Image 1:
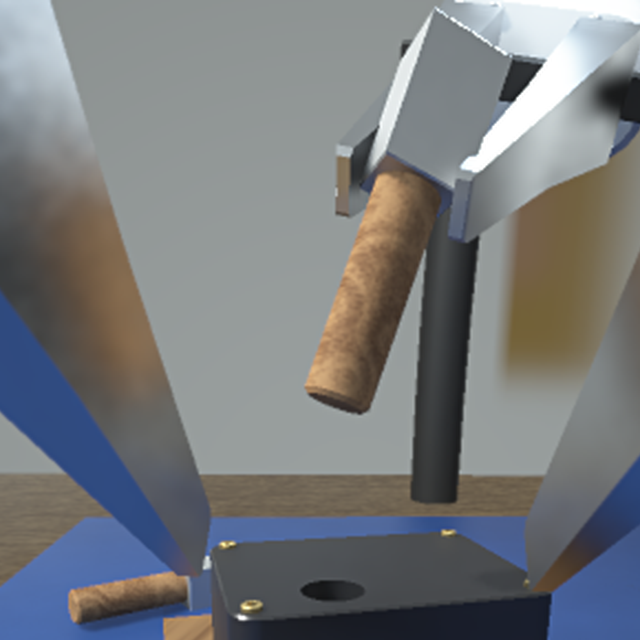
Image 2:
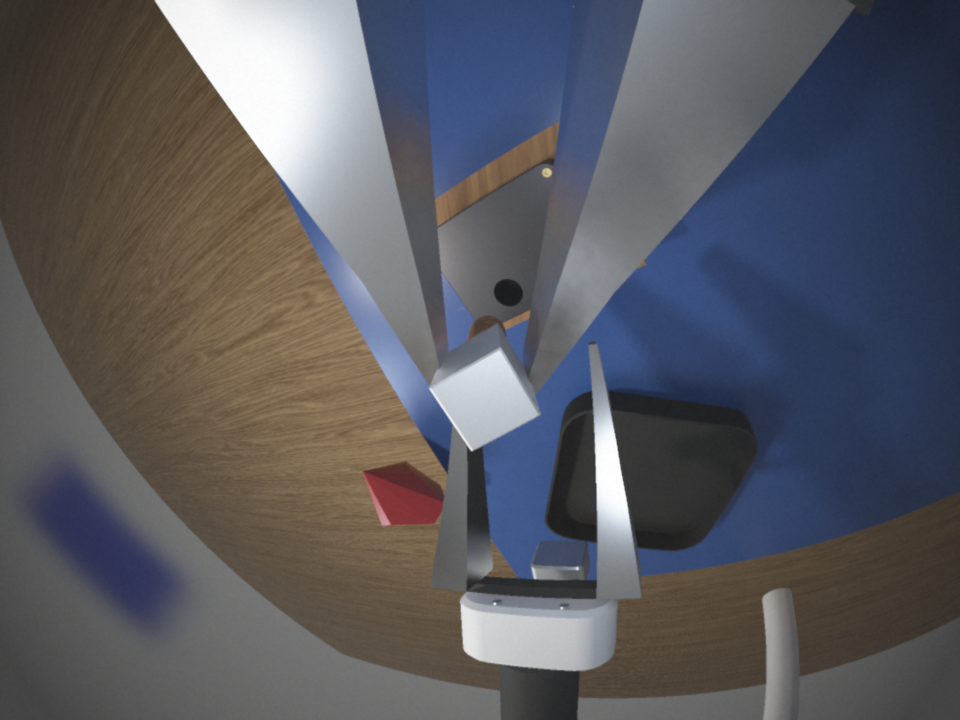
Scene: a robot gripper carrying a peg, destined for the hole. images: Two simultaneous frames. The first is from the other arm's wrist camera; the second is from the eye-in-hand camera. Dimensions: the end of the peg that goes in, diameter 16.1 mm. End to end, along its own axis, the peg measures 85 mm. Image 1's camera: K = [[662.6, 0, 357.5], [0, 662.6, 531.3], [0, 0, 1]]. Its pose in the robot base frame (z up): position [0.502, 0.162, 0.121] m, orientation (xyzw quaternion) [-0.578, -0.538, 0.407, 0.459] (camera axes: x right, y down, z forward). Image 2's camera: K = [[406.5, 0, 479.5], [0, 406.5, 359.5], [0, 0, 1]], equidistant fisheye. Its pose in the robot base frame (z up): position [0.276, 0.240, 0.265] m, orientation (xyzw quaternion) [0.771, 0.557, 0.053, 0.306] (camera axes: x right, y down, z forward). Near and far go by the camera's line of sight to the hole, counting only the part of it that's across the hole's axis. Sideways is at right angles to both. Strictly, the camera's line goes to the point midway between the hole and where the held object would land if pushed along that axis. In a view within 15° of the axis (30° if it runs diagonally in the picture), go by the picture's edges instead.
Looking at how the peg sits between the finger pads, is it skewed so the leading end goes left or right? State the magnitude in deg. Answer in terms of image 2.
0°
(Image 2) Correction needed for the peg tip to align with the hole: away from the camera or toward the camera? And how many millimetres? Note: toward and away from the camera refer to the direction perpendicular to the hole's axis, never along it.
0 mm
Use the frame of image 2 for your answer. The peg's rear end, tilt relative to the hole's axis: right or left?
Right
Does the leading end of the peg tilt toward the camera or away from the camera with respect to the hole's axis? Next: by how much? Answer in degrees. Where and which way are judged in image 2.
22° away
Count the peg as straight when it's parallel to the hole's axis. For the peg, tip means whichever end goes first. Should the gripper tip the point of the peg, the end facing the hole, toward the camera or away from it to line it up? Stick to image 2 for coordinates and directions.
Toward the camera
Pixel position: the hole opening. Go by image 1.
(333, 590)
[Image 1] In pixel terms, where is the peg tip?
(335, 403)
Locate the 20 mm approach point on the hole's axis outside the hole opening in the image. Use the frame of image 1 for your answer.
(334, 512)
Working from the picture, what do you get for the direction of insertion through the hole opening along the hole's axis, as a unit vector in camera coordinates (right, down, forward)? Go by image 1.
[-0.02, 0.97, 0.25]
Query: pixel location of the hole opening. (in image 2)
(508, 292)
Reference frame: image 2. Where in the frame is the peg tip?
(487, 332)
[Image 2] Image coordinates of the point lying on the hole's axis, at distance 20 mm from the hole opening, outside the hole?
(500, 308)
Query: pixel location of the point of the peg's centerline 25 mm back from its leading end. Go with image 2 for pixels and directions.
(487, 345)
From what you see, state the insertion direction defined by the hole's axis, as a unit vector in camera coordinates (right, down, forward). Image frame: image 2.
[0.26, -0.53, 0.81]
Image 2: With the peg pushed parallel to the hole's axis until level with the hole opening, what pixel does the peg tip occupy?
(508, 292)
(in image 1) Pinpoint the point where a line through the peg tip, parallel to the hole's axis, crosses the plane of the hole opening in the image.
(332, 590)
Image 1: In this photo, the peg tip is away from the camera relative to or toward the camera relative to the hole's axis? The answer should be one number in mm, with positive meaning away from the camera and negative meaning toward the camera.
0
